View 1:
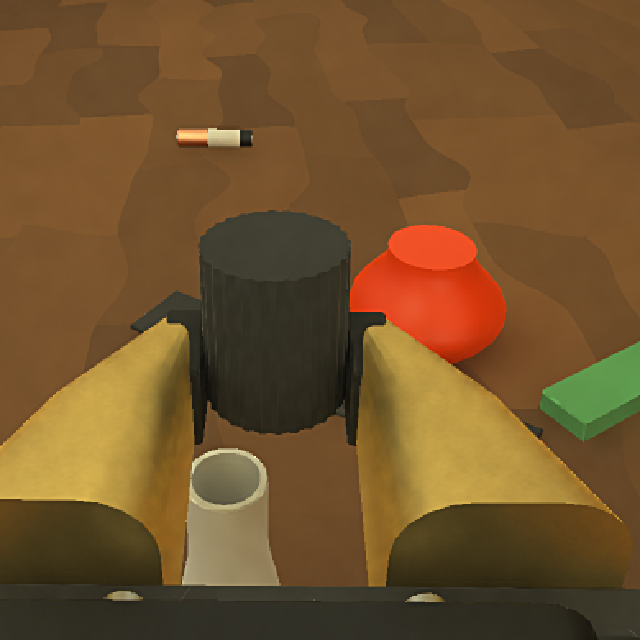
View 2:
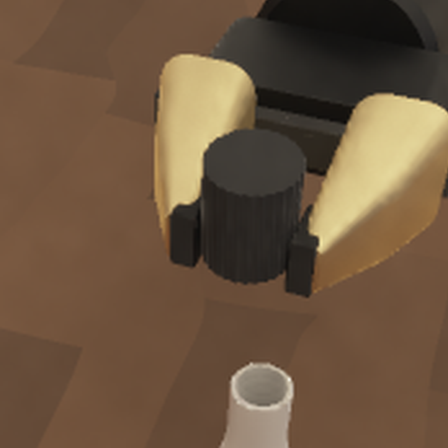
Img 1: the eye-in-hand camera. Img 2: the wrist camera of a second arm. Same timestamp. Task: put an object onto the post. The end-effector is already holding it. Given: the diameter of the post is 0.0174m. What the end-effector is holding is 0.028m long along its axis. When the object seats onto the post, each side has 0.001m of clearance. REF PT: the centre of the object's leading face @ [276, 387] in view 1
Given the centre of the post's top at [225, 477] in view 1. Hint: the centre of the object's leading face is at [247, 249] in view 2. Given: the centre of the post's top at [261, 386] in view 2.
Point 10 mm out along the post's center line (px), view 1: [224, 441]
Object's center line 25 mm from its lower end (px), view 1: [274, 260]
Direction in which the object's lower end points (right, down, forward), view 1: [0.01, 0.91, 0.42]
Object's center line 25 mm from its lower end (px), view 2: [252, 171]
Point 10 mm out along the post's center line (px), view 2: [264, 361]
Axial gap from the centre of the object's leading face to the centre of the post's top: 34.9 mm
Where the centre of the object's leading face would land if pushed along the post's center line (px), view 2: [240, 343]
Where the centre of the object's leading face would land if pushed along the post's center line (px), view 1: [276, 529]

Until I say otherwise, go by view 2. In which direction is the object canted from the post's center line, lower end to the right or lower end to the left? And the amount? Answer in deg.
0°

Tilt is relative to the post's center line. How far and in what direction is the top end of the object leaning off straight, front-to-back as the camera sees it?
3° toward the camera

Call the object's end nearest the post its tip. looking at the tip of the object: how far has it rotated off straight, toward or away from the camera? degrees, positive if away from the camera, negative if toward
+3°

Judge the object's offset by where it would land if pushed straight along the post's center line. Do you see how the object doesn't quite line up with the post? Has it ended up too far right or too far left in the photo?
It's ended up too far left.

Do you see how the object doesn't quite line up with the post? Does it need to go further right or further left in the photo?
It needs to go further right.

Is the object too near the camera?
No

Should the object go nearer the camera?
Yes
